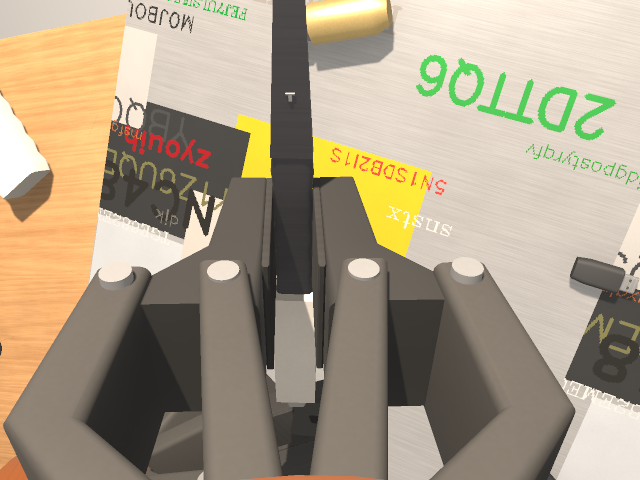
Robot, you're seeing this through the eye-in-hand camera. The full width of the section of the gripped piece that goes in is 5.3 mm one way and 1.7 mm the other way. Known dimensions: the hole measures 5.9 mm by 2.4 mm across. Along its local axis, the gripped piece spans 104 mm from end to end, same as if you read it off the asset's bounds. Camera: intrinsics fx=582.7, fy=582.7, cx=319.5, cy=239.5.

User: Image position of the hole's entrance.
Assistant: (319, 419)
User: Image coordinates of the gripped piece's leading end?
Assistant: (296, 404)
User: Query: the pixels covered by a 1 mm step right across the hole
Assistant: 3.8
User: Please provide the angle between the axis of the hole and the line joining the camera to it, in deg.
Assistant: 37 deg
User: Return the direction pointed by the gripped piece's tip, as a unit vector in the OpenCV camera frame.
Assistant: [-0.01, 0.79, 0.62]
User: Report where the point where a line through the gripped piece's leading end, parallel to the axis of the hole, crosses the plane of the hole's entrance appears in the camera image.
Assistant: (296, 418)
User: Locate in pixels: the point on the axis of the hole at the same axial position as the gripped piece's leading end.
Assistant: (320, 405)
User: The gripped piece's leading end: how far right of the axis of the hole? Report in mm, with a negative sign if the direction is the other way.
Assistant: -6.0
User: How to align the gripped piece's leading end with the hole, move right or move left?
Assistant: Right
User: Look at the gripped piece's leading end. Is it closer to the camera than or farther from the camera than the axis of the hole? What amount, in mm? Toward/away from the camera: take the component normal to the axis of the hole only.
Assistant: Farther, 0.3 mm
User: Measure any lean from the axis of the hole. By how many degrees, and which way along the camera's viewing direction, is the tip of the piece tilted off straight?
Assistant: 3° away from the camera
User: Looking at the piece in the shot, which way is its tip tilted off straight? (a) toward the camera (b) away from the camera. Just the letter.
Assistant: b
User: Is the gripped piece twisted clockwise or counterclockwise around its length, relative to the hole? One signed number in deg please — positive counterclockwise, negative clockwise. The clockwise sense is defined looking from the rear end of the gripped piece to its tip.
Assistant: 6
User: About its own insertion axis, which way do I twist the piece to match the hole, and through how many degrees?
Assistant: Clockwise, through 6 degrees.
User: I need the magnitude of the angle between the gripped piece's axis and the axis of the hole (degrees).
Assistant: 3 deg
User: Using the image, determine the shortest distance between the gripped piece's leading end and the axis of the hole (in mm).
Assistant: 6.0 mm
